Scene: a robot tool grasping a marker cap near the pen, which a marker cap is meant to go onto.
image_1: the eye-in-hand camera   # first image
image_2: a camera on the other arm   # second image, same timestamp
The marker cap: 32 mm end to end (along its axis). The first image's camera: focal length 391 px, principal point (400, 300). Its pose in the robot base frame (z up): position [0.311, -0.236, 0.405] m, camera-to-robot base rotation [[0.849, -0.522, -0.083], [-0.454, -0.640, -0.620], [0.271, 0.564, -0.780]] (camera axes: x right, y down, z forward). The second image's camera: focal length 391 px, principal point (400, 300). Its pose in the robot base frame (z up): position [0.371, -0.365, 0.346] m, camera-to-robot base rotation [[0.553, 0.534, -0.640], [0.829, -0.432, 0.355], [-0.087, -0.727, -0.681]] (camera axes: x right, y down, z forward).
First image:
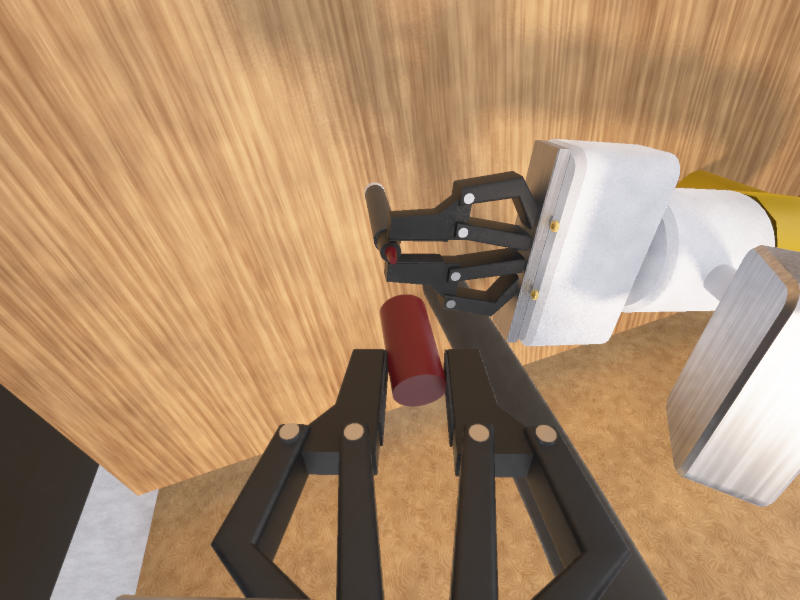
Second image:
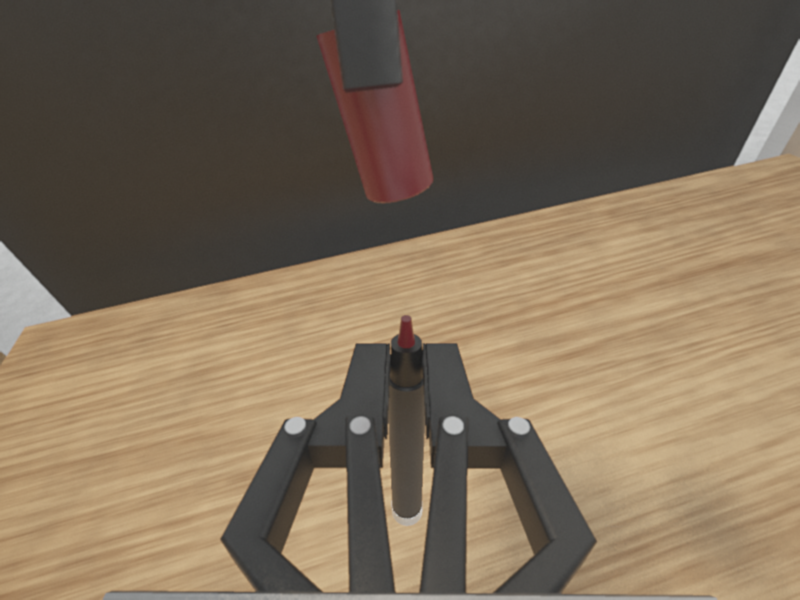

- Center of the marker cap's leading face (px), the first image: (402, 310)
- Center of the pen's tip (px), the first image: (393, 260)
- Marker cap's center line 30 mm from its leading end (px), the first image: (418, 384)
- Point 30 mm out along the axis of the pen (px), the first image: (402, 296)
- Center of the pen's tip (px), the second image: (406, 318)
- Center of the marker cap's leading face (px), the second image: (399, 187)
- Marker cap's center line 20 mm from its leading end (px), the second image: (375, 94)
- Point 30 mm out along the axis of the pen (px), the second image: (405, 218)
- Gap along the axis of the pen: 37 mm
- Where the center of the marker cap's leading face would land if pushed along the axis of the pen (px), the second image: (401, 316)
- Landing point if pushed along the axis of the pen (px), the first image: (390, 263)
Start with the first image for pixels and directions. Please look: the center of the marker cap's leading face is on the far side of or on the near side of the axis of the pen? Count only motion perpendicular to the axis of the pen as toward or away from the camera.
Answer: Far side
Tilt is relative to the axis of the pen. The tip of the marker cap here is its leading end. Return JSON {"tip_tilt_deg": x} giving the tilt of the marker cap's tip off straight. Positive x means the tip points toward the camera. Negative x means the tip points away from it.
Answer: {"tip_tilt_deg": 13}
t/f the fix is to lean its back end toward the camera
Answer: true
